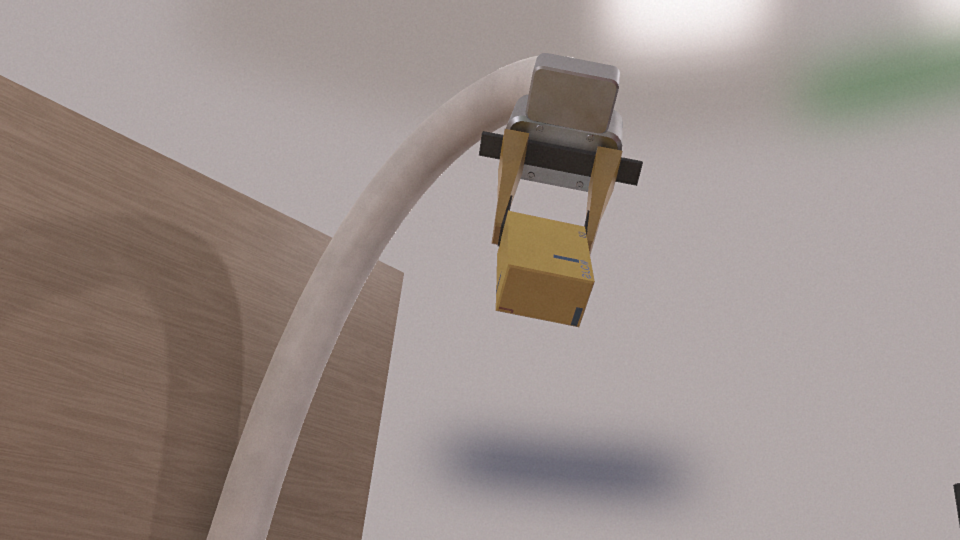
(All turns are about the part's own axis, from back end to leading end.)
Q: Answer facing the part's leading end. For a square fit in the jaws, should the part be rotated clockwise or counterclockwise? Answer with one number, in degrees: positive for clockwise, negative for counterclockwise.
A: -4
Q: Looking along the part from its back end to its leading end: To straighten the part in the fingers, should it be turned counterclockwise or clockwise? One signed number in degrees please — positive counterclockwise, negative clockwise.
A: -4
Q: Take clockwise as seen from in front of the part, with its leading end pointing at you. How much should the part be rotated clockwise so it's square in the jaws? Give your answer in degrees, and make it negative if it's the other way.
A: -4
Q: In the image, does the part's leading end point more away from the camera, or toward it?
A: Toward
